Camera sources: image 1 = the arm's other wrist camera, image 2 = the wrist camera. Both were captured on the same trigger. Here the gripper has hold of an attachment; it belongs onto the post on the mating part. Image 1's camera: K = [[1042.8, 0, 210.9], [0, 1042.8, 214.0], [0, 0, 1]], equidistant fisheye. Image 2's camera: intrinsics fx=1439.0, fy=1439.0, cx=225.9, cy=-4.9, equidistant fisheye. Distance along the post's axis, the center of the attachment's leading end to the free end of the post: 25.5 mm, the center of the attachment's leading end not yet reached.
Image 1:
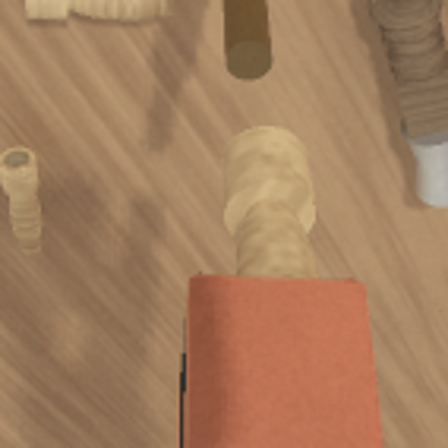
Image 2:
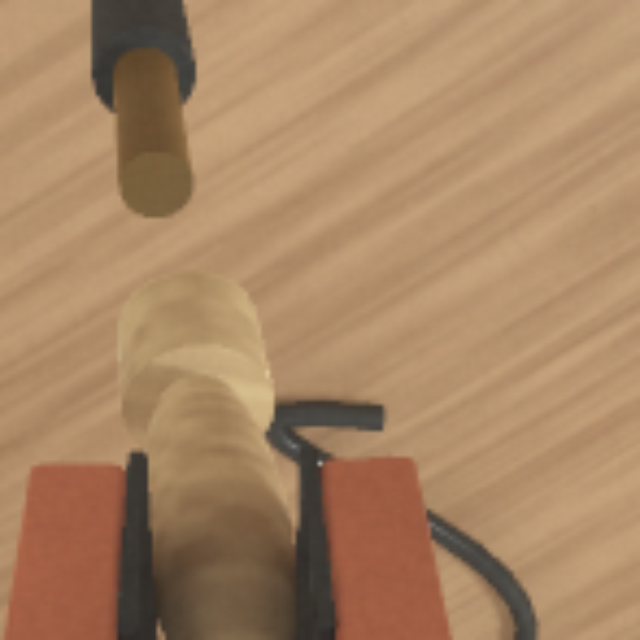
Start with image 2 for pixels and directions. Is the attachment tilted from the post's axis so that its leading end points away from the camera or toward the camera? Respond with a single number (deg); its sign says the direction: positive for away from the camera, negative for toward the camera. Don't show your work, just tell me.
-1
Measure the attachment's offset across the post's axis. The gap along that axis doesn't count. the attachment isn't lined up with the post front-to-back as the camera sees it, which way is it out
back, away from the camera
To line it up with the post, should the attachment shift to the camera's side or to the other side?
the camera's side
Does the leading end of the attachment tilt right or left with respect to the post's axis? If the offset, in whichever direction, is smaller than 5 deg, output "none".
none
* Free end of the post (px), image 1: (248, 61)
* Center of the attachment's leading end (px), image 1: (264, 158)
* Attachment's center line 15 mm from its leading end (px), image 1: (272, 233)
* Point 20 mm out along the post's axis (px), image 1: (254, 140)
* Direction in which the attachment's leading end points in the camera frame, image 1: [-0.03, -0.69, 0.73]
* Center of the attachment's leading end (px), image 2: (187, 328)
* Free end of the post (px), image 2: (156, 185)
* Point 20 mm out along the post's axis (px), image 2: (167, 285)
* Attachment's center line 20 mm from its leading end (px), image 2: (208, 473)
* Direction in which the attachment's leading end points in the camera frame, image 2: [-0.10, -0.35, 0.93]
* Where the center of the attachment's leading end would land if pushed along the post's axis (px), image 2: (169, 193)
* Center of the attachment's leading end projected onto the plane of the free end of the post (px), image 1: (256, 54)
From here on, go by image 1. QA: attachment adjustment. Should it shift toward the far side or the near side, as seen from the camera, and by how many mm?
Far side, 1.2 mm
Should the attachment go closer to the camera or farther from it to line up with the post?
Farther
